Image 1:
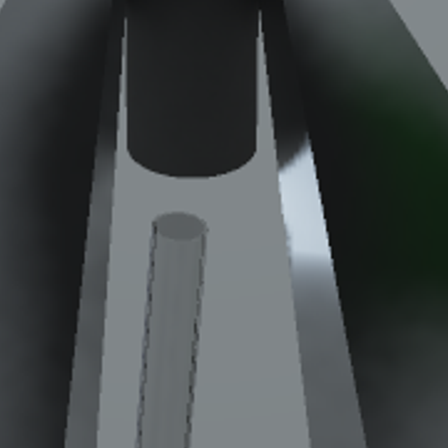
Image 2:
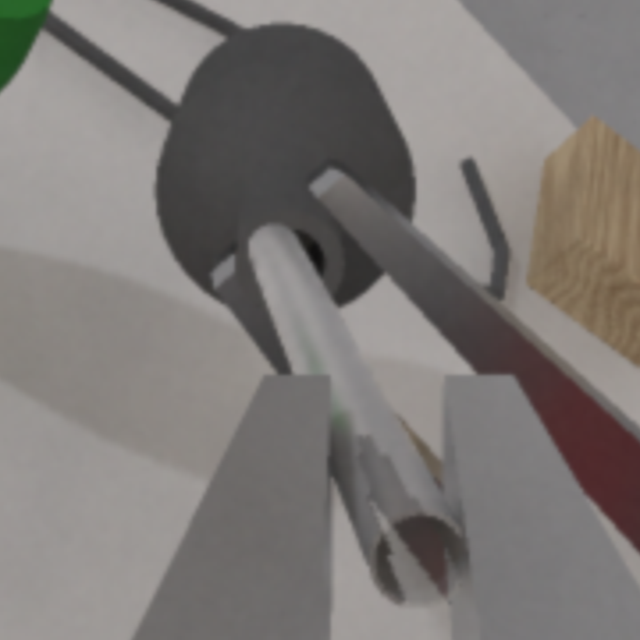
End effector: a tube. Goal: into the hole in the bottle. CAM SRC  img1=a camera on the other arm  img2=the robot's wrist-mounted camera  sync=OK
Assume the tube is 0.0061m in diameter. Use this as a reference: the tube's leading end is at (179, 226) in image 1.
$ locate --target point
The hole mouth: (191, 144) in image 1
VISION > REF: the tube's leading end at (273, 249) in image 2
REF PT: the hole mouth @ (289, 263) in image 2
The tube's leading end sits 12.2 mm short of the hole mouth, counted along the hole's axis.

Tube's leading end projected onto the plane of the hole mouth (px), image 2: (273, 232)
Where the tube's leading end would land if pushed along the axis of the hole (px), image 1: (179, 124)
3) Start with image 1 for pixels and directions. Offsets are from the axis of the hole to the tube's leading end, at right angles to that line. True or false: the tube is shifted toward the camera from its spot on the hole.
False
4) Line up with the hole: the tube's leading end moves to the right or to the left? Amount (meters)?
0.0012 m right
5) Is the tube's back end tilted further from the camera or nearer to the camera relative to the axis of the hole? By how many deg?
1° nearer
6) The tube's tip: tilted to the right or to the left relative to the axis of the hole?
Right
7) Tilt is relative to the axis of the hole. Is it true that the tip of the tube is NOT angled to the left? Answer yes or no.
yes
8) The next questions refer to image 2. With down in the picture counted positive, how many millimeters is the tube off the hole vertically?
-4.0 mm
